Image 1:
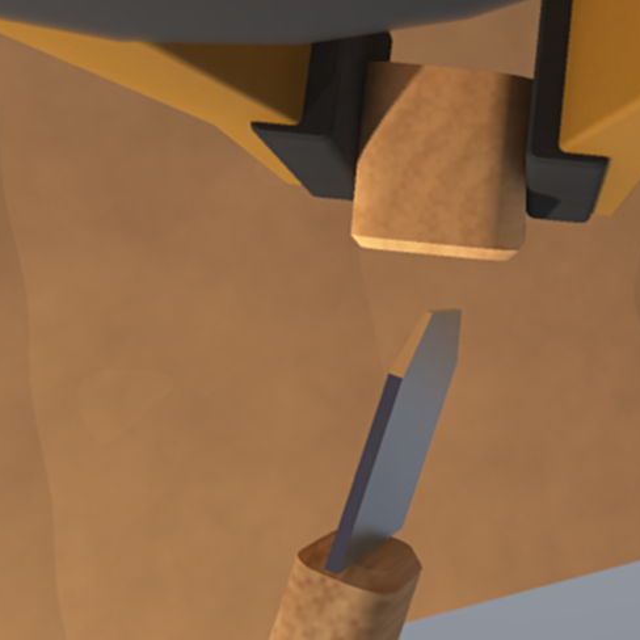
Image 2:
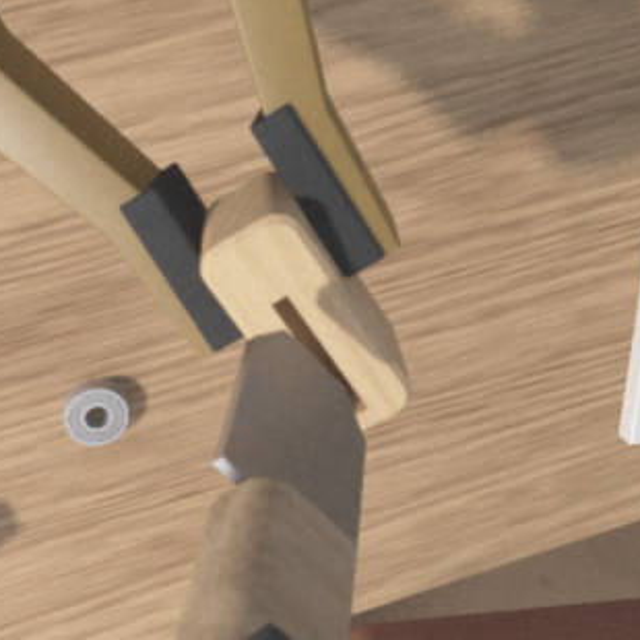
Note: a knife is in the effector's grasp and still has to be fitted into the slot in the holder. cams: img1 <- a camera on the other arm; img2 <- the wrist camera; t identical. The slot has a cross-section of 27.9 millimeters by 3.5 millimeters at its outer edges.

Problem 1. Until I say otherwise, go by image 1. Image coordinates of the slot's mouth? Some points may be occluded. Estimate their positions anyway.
[445, 244]

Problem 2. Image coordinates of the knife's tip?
[444, 310]

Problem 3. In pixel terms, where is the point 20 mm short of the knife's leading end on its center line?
[397, 452]

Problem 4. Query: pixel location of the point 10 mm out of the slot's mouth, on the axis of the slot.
[439, 316]

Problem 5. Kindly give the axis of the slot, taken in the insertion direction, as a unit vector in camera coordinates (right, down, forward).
[0.10, -0.99, -0.04]

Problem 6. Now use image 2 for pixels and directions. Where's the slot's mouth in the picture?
[320, 357]

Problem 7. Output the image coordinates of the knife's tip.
[313, 359]

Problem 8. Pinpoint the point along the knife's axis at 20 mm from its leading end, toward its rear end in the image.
[297, 448]

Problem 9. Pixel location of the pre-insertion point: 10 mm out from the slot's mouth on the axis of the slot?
[325, 391]

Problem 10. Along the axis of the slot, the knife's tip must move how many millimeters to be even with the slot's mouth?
8.5 mm

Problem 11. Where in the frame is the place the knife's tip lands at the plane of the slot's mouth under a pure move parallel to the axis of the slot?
[309, 332]

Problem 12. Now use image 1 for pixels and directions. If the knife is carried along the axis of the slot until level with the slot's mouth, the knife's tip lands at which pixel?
[450, 247]

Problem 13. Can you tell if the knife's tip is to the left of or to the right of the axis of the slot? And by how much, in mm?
0.6 mm right

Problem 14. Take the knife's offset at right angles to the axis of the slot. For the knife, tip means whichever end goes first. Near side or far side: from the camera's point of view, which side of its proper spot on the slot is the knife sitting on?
Near side

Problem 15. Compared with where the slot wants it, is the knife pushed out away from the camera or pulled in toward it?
Pulled in

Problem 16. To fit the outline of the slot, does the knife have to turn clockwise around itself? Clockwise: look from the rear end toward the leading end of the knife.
yes

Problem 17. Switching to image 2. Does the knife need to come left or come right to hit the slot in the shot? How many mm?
Right, 1.3 mm

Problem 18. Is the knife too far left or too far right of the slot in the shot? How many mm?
Left, 1.3 mm
